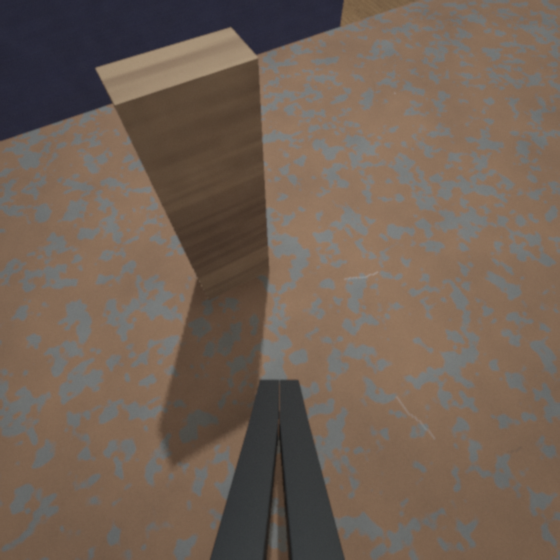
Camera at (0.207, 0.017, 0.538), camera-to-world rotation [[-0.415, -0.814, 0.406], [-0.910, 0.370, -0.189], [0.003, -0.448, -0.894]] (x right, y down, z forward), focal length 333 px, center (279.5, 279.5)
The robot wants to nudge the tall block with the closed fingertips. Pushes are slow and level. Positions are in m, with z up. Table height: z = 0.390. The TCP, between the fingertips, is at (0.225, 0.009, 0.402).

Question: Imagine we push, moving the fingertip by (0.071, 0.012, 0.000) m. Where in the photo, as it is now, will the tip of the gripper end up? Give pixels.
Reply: (193, 257)

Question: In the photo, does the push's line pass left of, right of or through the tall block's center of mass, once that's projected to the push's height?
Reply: Left of it

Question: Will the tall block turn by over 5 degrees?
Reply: Yes
